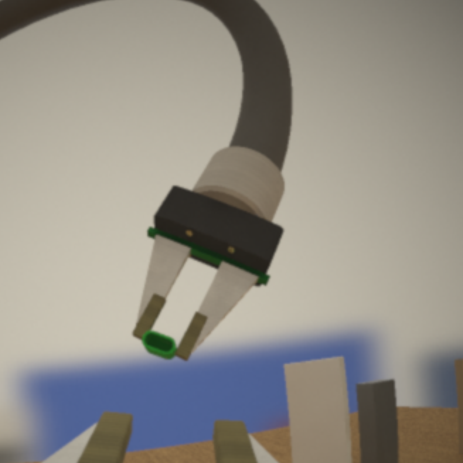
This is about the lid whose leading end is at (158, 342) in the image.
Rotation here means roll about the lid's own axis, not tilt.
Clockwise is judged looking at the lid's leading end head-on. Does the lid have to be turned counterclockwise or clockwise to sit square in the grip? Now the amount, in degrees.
4 degrees clockwise
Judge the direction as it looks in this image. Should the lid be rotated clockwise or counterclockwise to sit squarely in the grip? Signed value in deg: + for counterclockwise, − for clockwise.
-4
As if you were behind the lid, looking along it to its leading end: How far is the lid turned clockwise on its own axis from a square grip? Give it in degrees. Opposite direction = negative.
4
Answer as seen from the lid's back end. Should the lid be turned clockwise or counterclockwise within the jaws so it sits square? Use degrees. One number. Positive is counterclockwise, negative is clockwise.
4
